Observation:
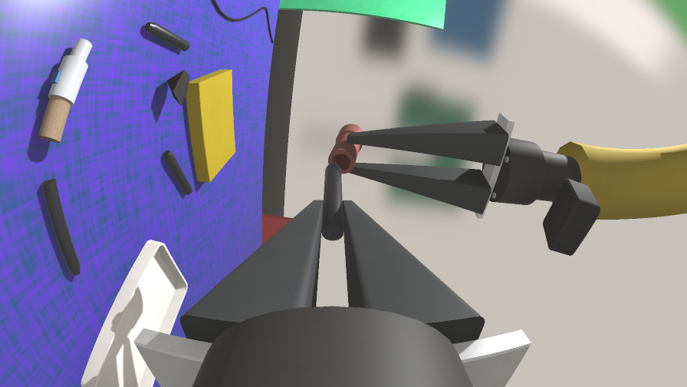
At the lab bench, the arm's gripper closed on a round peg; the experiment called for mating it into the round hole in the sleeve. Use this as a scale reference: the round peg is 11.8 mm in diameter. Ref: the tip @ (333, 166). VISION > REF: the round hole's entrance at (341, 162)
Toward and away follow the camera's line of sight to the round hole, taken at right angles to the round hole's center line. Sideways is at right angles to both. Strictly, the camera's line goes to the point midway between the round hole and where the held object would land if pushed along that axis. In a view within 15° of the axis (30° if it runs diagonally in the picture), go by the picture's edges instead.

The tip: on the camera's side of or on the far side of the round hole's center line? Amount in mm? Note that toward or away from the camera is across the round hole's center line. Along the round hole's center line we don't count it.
5.4 mm to the far side
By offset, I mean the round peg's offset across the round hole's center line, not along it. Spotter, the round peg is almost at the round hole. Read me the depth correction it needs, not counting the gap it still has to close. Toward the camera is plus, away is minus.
+5.4 mm
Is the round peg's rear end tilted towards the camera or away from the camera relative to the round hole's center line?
towards
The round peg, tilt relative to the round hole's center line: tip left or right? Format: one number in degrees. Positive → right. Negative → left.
-11
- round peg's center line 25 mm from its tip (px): (333, 183)
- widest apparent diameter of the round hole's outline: 18 px
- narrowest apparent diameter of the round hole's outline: 16 px
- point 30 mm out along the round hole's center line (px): (332, 183)
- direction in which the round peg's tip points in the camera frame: [-0.03, -0.56, 0.83]
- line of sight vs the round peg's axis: 29°
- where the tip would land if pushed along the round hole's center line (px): (333, 165)
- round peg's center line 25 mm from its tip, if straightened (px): (325, 183)
